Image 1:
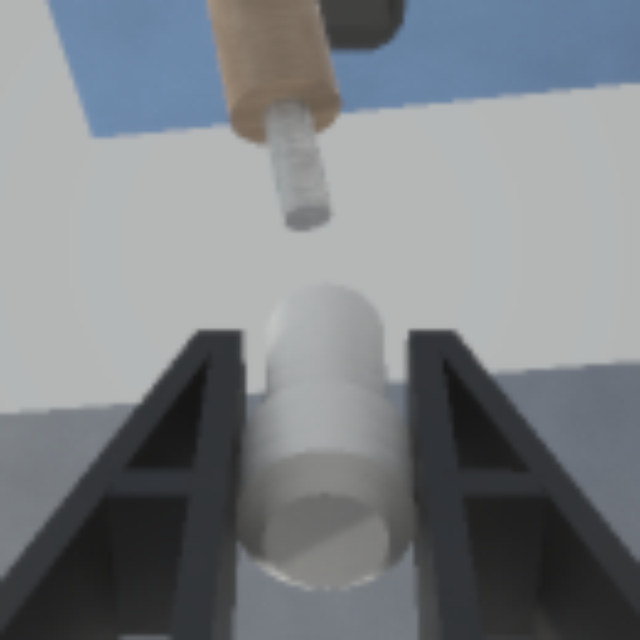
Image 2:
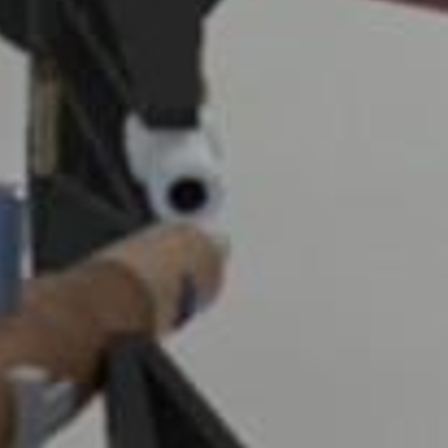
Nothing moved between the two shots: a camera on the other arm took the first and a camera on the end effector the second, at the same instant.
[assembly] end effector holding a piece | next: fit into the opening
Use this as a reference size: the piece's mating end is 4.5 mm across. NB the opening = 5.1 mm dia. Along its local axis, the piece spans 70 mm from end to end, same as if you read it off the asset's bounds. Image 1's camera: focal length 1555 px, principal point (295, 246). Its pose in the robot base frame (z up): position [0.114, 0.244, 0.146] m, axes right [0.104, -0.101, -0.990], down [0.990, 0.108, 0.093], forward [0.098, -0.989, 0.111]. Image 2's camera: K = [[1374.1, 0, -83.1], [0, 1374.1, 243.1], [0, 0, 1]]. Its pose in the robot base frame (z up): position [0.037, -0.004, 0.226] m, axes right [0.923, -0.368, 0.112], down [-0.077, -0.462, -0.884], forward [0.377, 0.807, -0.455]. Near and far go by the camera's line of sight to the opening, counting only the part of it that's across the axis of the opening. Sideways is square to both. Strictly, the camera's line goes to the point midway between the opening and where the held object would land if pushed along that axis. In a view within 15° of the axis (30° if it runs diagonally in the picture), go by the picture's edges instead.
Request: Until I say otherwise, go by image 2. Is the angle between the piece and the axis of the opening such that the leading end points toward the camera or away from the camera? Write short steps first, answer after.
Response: Leading end at (212, 247)
30 mm back along its center line: (106, 310)
If it were straight, that would be at (257, 385)
The difference has a component of 92.7 px toward the camera
At about 9.4 px/mm, that's 92.7 / 9.4 = 9.9 mm
Its back end leans asin(9.9 / 30) = 19° that way, so its leading end points away from the camera
=> Away
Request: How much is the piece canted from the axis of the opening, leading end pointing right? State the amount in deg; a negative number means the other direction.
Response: 22
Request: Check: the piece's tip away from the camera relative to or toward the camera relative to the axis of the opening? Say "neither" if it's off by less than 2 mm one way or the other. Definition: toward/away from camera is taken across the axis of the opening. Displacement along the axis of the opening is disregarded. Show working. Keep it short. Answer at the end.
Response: Image 2: leading end at (212, 247), opening at (187, 195)
Image 1: leading end at (308, 217), opening at (325, 332)
Let g be the gap along the axis, d the offset away from image 2's camera, and s the offset to the right in image 2
s ≈ 0.9 mm
In image 2 it looks 6.4 mm out along the axis: 0.41 g + 0.91 d - 0.01 s = 6.4
In image 1 it looks 10.1 mm out along the axis: 0.56 g - 0.28 d - 0.78 s = 10.1
Solving: g = 18.6 mm, d = -1.3 mm
=> neither
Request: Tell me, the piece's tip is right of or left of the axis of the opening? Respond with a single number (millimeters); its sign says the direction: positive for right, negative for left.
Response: 0.9
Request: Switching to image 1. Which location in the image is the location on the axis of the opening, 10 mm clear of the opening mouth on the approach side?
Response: (325, 264)
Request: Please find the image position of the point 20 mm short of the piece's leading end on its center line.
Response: (270, 42)
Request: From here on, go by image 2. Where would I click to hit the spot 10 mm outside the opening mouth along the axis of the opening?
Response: (198, 228)
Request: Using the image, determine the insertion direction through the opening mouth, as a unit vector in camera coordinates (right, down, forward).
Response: [0.06, -0.42, 0.90]
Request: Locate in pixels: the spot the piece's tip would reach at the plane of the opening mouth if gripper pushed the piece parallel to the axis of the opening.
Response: (192, 183)
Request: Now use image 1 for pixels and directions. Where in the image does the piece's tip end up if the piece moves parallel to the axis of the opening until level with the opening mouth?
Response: (305, 336)
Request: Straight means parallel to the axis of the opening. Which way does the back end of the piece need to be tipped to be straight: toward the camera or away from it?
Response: The back end needs to be tipped away from the camera.
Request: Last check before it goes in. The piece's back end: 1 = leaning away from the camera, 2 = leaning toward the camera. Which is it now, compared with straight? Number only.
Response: 2
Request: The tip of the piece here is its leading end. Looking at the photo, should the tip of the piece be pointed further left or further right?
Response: It should be pointed further left.
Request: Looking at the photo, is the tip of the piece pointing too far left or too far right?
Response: It's pointing too far right.
